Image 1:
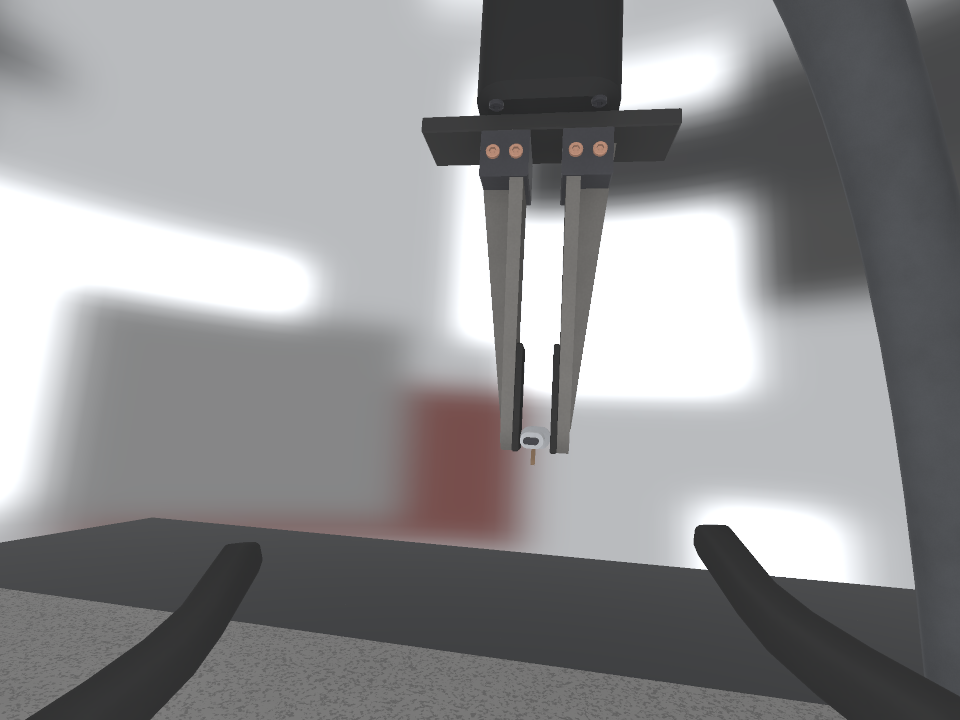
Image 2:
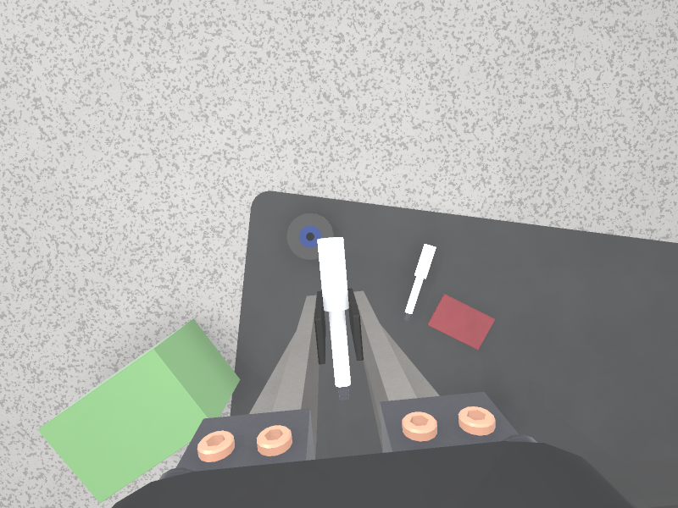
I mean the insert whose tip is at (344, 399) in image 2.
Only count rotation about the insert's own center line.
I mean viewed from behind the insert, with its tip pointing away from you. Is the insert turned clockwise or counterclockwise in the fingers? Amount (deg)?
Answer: 1.1 degrees counterclockwise

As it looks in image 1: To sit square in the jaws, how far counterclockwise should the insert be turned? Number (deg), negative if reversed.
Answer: +1.1

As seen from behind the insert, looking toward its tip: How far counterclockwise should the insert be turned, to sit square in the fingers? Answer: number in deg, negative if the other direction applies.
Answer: -1.1
